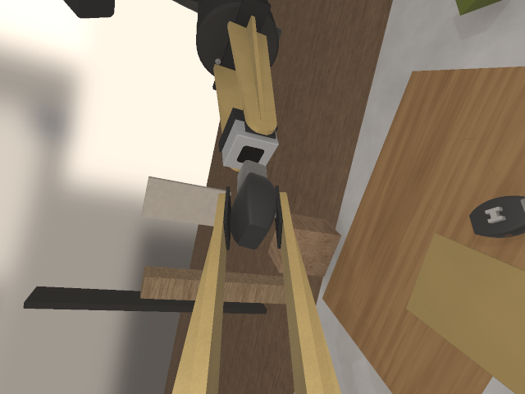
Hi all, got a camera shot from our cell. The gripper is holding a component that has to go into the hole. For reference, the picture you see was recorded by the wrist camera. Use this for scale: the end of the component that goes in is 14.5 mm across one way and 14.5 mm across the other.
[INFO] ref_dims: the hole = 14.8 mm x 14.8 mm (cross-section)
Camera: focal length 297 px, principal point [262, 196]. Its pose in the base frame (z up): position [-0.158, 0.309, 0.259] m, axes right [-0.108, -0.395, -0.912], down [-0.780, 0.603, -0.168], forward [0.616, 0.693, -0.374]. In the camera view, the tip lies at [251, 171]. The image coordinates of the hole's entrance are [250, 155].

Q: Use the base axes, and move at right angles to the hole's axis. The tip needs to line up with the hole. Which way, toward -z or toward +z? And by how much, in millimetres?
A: 0.0 mm

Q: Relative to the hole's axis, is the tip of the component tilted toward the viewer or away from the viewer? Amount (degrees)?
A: away, 11.7°

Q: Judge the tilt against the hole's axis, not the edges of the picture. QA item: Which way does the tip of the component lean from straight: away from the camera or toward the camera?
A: The tip leans 11.7° away from the camera.

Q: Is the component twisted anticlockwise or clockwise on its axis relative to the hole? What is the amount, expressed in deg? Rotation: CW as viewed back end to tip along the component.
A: clockwise, 1.5°

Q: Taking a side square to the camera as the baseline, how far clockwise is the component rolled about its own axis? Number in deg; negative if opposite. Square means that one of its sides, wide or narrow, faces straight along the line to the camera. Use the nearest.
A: 23.8

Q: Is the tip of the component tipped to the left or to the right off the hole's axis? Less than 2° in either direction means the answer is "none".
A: right

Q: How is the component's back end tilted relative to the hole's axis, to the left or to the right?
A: left

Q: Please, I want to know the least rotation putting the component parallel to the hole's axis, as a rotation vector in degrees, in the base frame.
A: [0, -10, -8]

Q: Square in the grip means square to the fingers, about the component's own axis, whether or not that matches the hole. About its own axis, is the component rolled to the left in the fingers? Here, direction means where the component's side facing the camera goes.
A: no

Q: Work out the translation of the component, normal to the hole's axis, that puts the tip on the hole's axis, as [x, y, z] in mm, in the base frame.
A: [0.0, -1.5, 0.0]

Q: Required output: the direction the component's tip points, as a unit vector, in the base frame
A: [0.98, 0.14, -0.14]

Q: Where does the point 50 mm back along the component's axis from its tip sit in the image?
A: [252, 231]

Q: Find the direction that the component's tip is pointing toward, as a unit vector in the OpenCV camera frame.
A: [-0.04, -0.66, 0.75]

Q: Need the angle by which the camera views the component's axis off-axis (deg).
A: 36.3°

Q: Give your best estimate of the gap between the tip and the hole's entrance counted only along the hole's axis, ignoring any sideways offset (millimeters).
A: 11.9 mm

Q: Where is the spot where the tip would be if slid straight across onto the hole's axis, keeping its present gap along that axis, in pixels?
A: [252, 169]

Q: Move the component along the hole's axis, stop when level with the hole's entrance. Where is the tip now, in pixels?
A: [249, 157]

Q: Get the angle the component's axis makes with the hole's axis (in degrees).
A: 12.6°
